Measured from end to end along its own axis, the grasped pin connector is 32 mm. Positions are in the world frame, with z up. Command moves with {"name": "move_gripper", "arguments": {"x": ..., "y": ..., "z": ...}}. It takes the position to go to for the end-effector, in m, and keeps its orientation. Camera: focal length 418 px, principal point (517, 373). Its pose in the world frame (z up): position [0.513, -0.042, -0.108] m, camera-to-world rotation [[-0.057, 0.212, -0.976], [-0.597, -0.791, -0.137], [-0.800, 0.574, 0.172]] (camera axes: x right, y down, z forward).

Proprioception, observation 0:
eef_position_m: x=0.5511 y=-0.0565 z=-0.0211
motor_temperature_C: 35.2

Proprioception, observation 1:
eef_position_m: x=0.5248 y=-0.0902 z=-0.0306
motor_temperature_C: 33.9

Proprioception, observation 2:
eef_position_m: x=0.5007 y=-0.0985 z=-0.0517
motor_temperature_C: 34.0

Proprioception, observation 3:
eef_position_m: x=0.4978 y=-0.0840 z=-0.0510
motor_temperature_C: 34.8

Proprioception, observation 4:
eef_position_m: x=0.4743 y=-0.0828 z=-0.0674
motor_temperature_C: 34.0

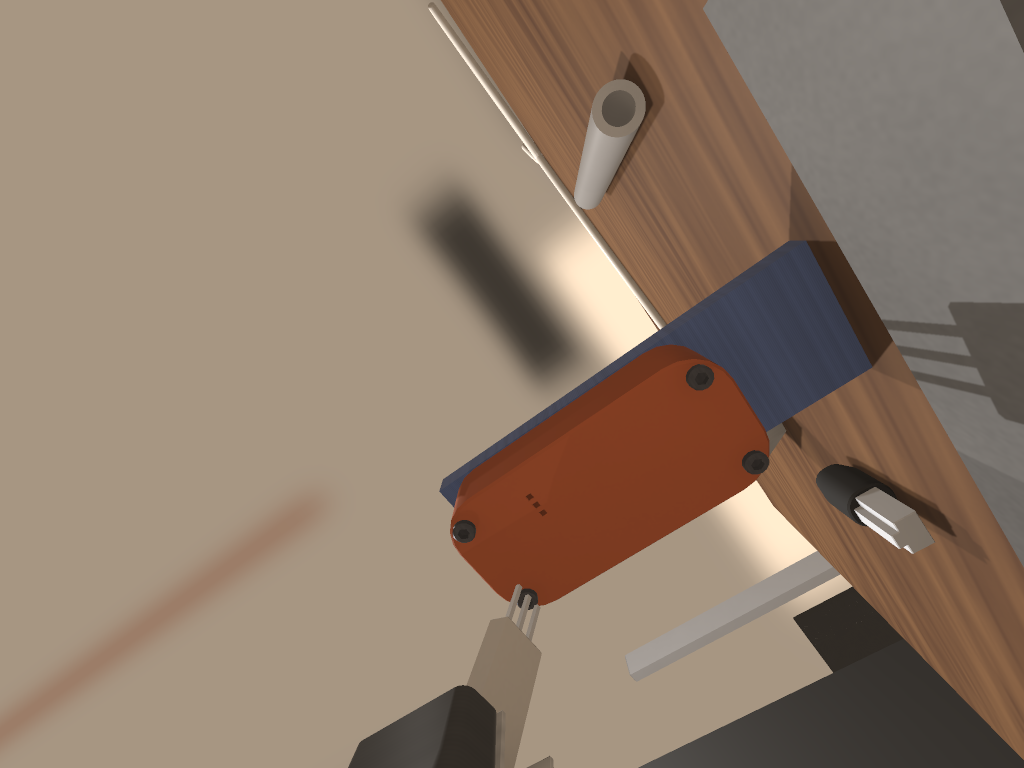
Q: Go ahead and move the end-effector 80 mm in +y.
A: {"name": "move_gripper", "arguments": {"x": 0.4743, "y": -0.0028, "z": -0.0674}}
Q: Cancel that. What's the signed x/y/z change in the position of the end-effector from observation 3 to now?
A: x=-0.0235 y=0.0012 z=-0.0164
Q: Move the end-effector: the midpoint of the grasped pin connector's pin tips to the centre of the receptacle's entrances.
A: {"name": "move_gripper", "arguments": {"x": 0.4496, "y": -0.0815, "z": -0.0696}}
